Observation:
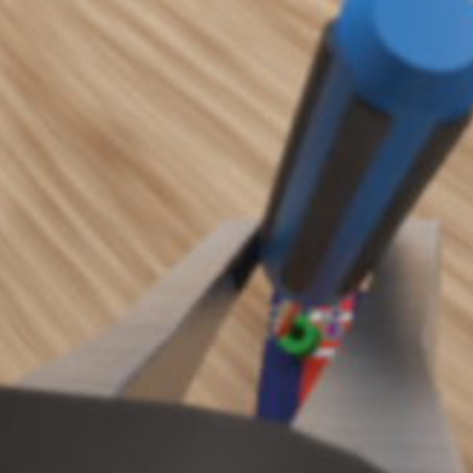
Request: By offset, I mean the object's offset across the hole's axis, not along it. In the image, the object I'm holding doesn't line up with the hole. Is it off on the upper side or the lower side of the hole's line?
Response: lower
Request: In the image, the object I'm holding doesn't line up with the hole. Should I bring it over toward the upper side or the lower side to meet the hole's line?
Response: upper
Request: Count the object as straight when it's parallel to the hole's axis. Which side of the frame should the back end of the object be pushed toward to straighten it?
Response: Left
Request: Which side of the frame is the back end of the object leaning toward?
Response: Right
